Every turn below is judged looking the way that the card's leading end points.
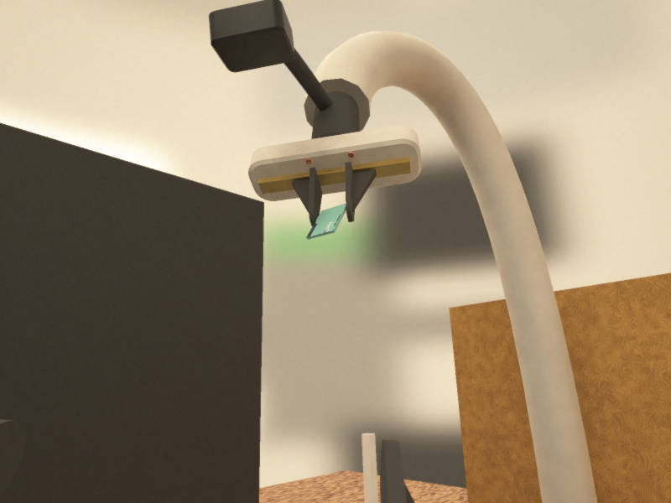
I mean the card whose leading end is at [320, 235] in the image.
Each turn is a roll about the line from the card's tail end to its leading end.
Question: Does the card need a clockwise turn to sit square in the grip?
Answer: no
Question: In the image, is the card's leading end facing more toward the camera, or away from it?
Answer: toward
